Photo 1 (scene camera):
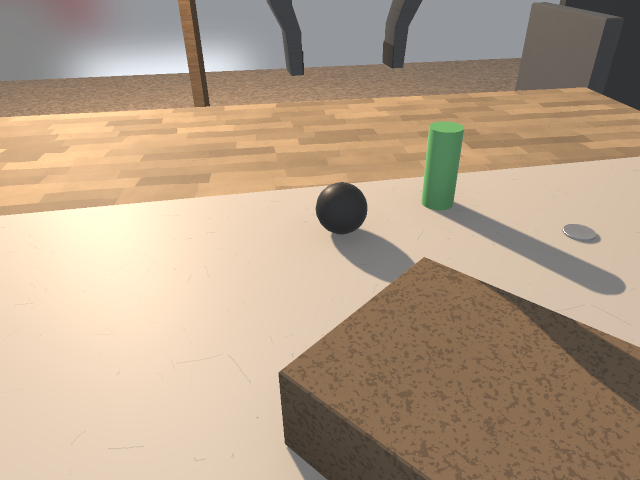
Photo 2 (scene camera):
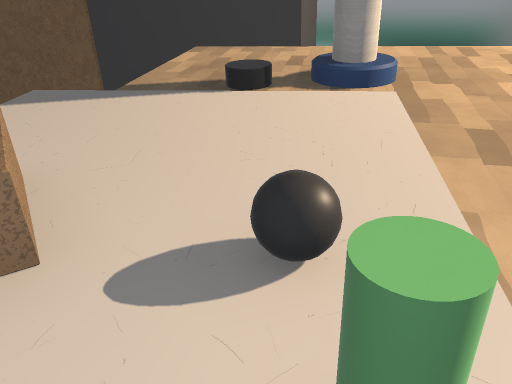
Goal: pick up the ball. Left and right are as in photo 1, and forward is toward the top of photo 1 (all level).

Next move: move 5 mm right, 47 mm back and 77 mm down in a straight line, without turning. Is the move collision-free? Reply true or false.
true
